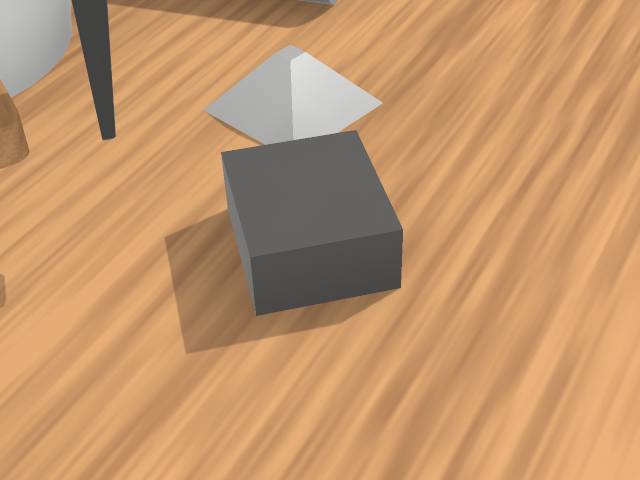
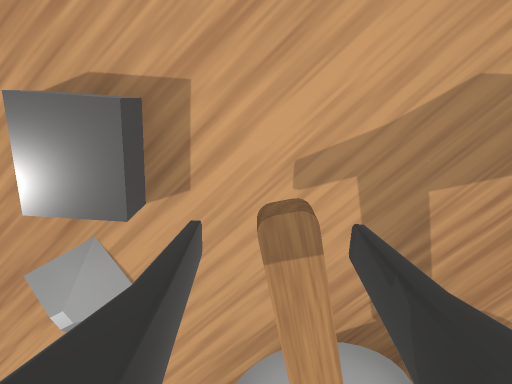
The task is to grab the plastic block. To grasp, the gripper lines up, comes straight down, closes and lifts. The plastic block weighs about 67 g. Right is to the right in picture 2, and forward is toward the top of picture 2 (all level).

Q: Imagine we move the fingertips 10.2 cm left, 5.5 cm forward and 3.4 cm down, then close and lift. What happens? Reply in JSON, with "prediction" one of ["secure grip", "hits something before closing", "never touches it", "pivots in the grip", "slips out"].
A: {"prediction": "hits something before closing"}
